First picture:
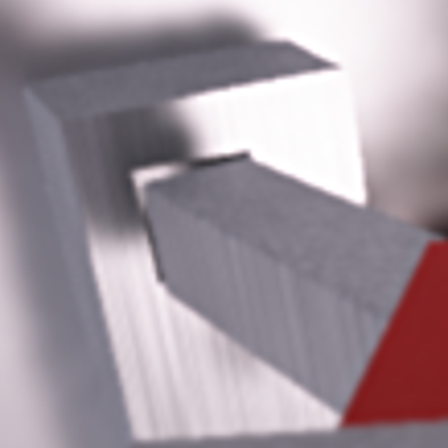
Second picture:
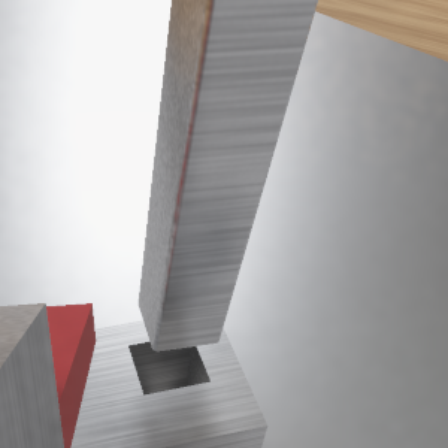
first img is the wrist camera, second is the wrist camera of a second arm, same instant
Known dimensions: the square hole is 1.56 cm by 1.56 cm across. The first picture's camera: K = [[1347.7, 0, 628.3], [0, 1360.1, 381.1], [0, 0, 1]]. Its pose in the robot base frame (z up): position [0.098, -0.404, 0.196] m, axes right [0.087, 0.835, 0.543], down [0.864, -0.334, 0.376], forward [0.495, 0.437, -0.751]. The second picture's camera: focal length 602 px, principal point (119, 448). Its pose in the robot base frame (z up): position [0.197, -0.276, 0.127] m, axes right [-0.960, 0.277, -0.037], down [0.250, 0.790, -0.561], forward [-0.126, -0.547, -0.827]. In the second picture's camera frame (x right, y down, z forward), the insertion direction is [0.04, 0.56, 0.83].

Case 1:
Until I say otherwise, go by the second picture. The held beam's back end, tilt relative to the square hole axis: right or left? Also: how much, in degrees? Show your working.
Tip at (178, 321)
50 mm back along its center line: (223, 86)
If it were straight, that would be at (192, 77)
The difference has a component of 31.6 px right
At about 6.74 px/mm, that's 31.6 / 6.74 = 4.7 mm
Its back end leans asin(4.7 / 50) = 5° that way, so its tip points left
So: 5 deg right
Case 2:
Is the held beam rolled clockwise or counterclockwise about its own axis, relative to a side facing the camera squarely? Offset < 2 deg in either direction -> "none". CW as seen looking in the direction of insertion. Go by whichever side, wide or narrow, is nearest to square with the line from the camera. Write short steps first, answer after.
Across its tip, its midline runs from (144, 325) to (210, 317)
Square to the camera, that would run from (144, 315) to (211, 327)
So it's rolled about 24° counterclockwise
So: counterclockwise
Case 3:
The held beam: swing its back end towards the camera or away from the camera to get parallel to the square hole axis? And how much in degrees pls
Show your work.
If it were straight, the held beam would be seen about 46° from end-on
It's seen about 44° from end-on
Its back end leans 46 - 44 = 2° towards the camera, so its tip points away from the camera
So: 2 deg away
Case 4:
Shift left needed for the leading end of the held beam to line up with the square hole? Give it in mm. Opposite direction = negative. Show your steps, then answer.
Tip at (178, 321), square hole at (168, 363)
Gap along the axis ≈ 10.8 mm
Pushed straight in, it lands at (176, 355)
Its miss has a component of 7.2 px right
Scale that way ≈ 4.31 px/mm
Offset = 7.2 / 4.31 = 1.7 mm
So: 1.7
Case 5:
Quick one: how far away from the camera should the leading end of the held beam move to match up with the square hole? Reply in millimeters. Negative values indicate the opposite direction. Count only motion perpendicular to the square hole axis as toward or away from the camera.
-2.5
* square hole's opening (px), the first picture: (204, 216)
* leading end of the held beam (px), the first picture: (212, 226)
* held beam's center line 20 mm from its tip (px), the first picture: (276, 262)
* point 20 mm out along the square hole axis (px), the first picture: (254, 263)
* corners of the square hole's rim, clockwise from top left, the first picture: (133, 172), (251, 147), (270, 257), (157, 285)
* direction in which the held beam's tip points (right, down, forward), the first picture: [-0.60, -0.29, 0.75]
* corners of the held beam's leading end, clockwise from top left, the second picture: (136, 300), (200, 292), (220, 342), (153, 352)
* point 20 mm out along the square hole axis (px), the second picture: (171, 296)
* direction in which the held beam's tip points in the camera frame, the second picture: [-0.05, 0.52, 0.85]
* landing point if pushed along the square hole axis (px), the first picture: (187, 202)
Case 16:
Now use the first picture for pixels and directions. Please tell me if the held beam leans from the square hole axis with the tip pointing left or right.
left
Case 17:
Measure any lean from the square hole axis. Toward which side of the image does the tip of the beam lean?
Left
